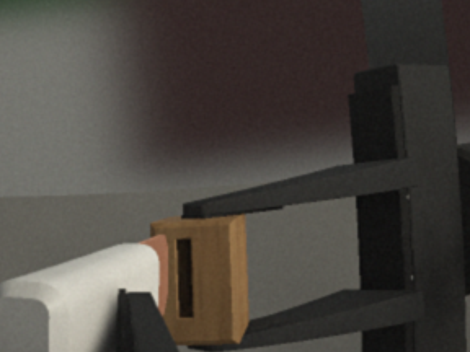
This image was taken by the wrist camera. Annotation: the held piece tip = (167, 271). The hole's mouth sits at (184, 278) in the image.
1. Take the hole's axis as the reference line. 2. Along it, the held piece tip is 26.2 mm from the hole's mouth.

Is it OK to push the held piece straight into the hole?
No. Roll the held piece 2 degrees counterclockwise, as seen from its rear end. Shift the held piece 6 mm toward the bottom of the picture. Then guide it straight in.
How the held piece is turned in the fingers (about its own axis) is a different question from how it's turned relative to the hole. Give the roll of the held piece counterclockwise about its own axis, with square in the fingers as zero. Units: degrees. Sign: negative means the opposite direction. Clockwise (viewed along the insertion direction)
0
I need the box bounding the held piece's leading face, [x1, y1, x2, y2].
[165, 249, 168, 293]
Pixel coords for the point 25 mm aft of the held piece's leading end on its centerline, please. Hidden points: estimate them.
(150, 282)
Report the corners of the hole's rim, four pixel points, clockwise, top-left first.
(176, 239), (190, 238), (192, 317), (178, 318)
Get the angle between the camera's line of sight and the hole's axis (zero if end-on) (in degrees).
12 degrees
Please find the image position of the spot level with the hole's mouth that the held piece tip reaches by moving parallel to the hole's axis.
(182, 260)
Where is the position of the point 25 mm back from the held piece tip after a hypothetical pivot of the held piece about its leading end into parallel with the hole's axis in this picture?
(148, 283)
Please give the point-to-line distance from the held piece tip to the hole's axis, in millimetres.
6 mm
